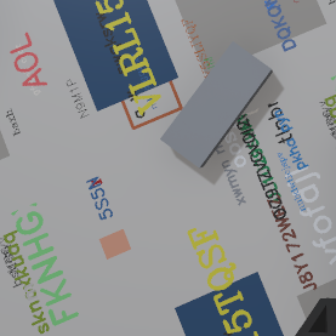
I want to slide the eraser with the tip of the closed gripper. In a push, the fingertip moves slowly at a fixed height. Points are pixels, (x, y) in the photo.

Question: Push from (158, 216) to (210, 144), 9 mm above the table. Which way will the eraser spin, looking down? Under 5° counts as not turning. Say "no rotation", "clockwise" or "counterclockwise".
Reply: counterclockwise

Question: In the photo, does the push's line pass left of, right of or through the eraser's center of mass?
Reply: Right of it

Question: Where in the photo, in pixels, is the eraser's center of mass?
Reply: (218, 104)

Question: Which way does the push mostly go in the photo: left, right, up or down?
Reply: up
